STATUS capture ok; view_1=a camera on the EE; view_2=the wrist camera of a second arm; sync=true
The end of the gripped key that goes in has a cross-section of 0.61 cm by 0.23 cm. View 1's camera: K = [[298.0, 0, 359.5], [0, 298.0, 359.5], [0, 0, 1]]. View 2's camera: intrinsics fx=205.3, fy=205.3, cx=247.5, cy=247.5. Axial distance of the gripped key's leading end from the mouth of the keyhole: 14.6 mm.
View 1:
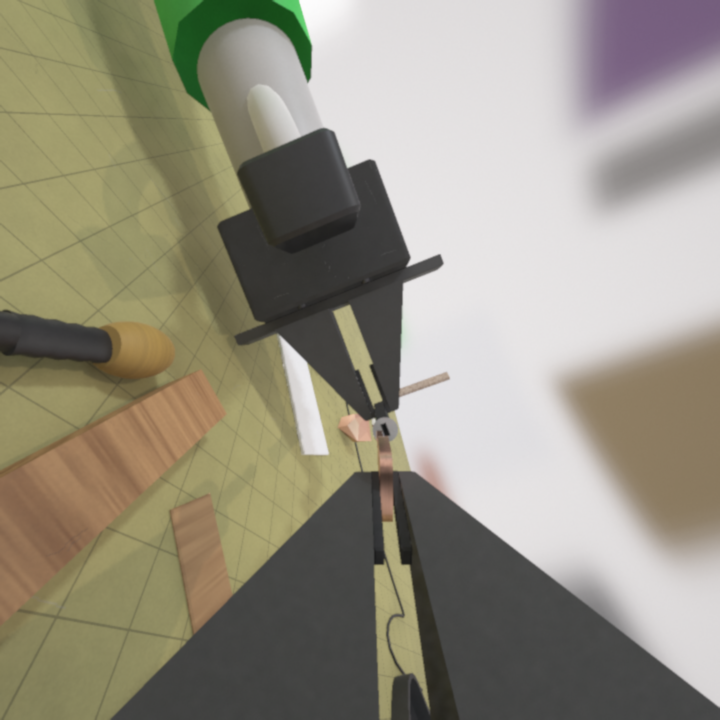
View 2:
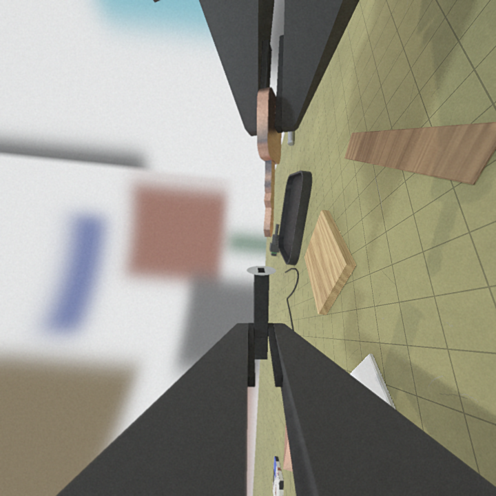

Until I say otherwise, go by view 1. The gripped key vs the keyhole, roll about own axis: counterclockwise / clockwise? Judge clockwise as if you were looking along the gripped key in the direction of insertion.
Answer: Clockwise
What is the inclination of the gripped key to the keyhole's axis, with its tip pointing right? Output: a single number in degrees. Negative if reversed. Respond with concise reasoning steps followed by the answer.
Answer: Tip at (379, 434)
30 mm back along its center line: (383, 466)
If it were straight, that would be at (383, 465)
The difference has a component of 0.2 px left
At about 3.11 px/mm, that's 0.2 / 3.11 = 0.1 mm
Its rear end leans asin(0.1 / 30) = 0° that way
So: 0
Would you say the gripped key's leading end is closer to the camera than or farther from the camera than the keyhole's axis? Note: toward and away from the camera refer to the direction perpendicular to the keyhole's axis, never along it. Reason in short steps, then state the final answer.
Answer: View 1: tip at (379, 434), keyhole at (385, 429)
View 2: tip at (268, 236), keyhole at (261, 270)
Let g be the gap along the axis, d the offset away from view 1's camera, and s the offset to the right in view 1
s ≈ -3.0 mm
In view 1 it looks 1.5 mm out along the axis: 0.31 g + 0.95 d + 0.03 s = 1.5
In view 2 it looks 12.7 mm out along the axis: 0.95 g + 0.31 d + 0.04 s = 12.7
Solving: g = 14.5 mm, d = -3.1 mm
So: Closer
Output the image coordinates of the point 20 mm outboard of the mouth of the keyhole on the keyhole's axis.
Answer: (388, 445)
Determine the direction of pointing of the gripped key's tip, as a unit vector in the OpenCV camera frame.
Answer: [0.02, -0.09, 1.00]
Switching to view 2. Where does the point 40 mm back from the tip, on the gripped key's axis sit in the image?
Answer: (271, 120)
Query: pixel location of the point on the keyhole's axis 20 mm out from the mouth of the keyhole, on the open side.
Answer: (261, 221)
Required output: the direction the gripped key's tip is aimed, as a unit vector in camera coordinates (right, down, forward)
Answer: [0.00, 0.98, 0.21]
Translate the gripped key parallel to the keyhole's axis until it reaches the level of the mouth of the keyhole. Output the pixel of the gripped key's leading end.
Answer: (267, 273)
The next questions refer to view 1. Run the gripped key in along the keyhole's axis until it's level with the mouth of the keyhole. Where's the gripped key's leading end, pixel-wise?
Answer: (378, 424)
